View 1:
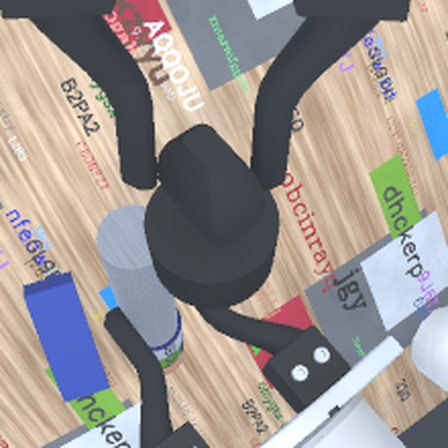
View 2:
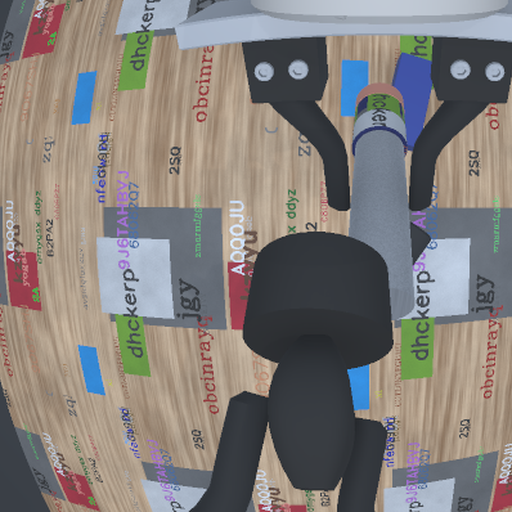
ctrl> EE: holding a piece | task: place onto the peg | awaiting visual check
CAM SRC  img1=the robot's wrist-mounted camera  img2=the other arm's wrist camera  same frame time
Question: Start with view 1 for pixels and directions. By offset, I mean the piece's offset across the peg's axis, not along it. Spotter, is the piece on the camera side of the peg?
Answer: Yes

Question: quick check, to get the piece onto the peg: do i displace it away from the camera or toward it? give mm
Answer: away from the camera, 6.9 mm

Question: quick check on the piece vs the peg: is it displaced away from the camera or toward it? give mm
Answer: toward the camera, 6.9 mm

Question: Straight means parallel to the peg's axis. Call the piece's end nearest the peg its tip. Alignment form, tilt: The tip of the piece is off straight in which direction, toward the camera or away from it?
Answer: The tip is off straight by 1.8° away from the camera.

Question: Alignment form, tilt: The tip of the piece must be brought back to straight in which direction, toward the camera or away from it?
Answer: The tip must be brought back 1.8° toward the camera.

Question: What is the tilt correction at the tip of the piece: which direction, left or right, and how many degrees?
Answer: Left, 2.2°

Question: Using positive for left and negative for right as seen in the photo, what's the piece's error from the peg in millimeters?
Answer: -18.8 mm

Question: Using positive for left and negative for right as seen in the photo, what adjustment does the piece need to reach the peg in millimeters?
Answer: +18.8 mm
